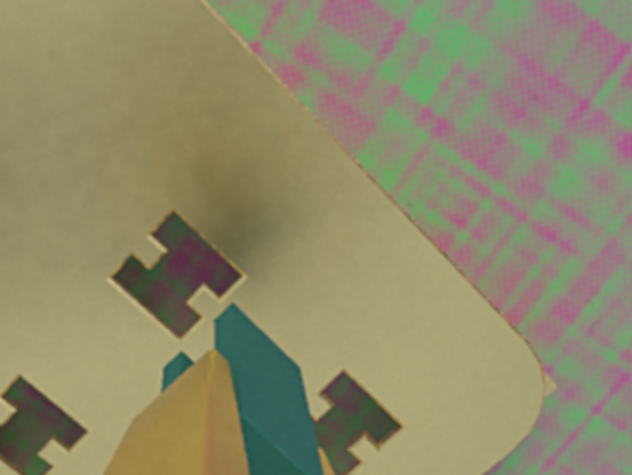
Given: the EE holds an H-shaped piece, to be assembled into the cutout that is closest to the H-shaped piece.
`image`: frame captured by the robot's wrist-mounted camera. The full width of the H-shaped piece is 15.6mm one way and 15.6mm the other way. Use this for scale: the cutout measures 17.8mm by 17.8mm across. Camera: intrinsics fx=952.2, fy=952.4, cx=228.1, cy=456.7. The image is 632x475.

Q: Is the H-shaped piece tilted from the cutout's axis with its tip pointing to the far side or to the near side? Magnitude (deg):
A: Near side, 1 degree

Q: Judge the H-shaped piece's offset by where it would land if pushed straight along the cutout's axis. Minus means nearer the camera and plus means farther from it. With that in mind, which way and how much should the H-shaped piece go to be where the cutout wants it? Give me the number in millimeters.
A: -3.8 mm

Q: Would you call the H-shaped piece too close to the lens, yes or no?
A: No

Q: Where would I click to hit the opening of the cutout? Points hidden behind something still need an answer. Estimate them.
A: (176, 278)

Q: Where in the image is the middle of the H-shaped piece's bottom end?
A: (231, 366)

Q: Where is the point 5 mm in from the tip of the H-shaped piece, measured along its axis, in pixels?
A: (232, 379)

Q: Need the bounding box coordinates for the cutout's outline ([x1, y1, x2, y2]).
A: [116, 216, 236, 336]

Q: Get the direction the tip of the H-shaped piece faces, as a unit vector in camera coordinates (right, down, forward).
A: [-0.02, -0.49, 0.87]

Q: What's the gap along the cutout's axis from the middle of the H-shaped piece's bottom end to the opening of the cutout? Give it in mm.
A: 31.8 mm

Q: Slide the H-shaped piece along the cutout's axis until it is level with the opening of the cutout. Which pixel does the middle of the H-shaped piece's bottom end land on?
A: (232, 303)

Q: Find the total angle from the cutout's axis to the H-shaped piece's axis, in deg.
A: 2 degrees
